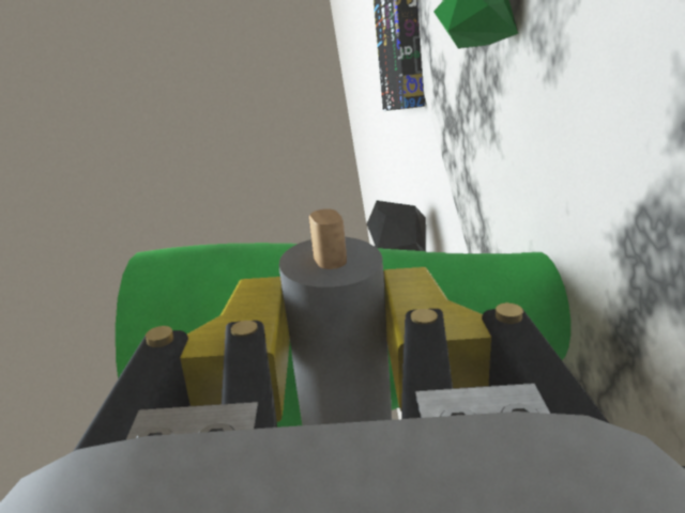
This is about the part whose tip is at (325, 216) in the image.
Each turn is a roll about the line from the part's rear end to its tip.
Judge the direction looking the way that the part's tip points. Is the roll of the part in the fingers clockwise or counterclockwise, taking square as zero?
Clockwise
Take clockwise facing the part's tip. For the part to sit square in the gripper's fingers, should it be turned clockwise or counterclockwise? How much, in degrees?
15.7° clockwise
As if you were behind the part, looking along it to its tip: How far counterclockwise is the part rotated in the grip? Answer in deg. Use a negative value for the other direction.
-15.7
